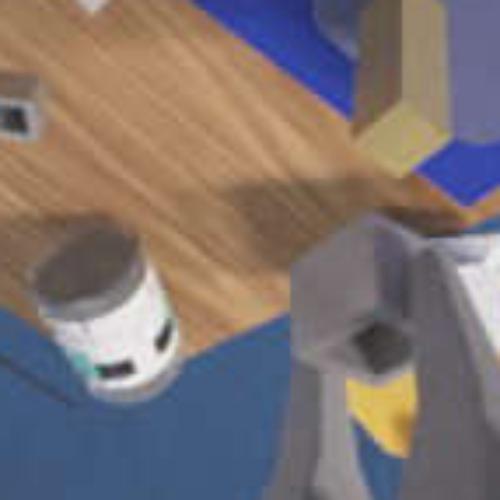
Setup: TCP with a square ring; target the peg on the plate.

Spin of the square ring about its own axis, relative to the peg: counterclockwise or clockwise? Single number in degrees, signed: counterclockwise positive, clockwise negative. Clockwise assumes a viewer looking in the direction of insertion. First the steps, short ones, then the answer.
Across its leading end, its midline runs from [329, 285] to [412, 230]
Matched to the peg, that would run from [329, 285] to [412, 230]
So it's rolled about 0°
Answer: 0

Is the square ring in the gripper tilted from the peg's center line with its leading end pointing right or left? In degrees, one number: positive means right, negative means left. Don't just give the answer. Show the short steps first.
Leading end at [368, 259]
10 mm back along its center line: [373, 308]
If it were straight, that would be at [366, 304]
The difference has a component of 7.0 px right
At about 6.13 px/mm, that's 7.0 / 6.13 = 1.1 mm
Its back end leans asin(1.1 / 10) = 6° that way, so its leading end points left
Answer: -6

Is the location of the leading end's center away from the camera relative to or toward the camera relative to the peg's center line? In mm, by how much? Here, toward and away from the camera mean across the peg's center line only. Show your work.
Leading end at [368, 259], peg at [399, 141]
Gap along the axis ≈ 24.9 mm
Pushed straight on, it lands at [372, 163]
Its miss has a component of 20.8 px away from the camera
Scale that way ≈ 4.16 px/mm
Offset = 20.8 / 4.16 = 5.0 mm
Answer: away, 5.0 mm

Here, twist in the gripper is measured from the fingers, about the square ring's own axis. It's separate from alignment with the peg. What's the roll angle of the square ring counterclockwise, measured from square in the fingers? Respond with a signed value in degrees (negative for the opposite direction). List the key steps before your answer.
Across its leading end, its midline runs from [329, 285] to [412, 230]
Square in the fingers, that would run from [329, 285] to [412, 230]
So it's rolled about 0°
Answer: 0
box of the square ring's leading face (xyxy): [286, 207, 452, 303]
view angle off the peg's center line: 39°
